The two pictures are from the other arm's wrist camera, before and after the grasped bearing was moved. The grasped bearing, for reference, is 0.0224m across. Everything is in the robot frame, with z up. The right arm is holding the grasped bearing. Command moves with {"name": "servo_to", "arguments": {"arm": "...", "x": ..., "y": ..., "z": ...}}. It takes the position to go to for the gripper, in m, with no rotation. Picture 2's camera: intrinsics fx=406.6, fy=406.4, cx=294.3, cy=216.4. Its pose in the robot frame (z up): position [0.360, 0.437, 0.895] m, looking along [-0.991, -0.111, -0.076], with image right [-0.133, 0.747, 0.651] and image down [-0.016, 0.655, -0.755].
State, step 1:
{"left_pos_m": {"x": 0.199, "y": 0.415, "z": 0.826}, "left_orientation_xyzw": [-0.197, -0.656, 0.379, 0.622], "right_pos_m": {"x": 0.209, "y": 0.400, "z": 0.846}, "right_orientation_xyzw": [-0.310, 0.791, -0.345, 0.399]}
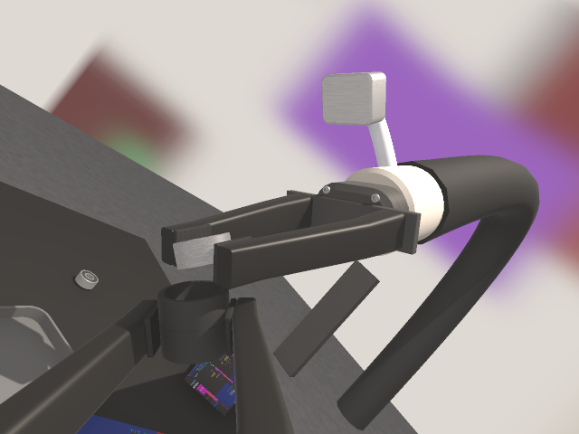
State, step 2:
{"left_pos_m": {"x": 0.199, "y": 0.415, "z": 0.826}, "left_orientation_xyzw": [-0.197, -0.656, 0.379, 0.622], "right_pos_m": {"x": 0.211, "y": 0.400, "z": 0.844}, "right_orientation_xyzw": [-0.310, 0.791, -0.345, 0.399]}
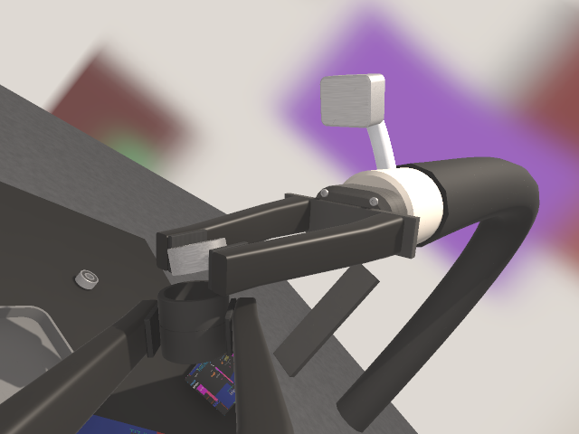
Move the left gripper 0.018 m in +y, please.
{"name": "servo_to", "arguments": {"arm": "left", "x": 0.199, "y": 0.433, "z": 0.826}}
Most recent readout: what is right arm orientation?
[-0.310, 0.791, -0.345, 0.399]
